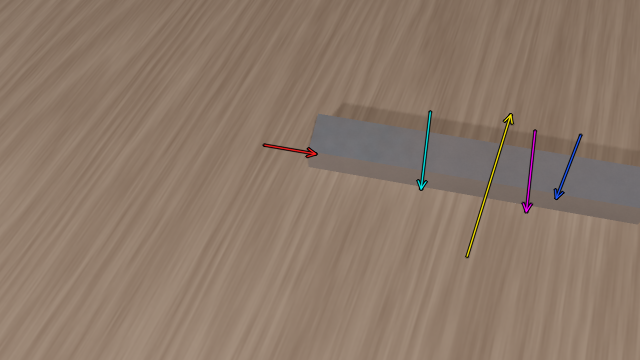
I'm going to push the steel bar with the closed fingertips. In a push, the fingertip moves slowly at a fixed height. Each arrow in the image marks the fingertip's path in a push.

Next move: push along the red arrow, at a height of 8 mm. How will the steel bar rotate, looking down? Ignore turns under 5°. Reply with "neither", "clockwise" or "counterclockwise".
neither

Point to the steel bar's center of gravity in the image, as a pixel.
(473, 167)
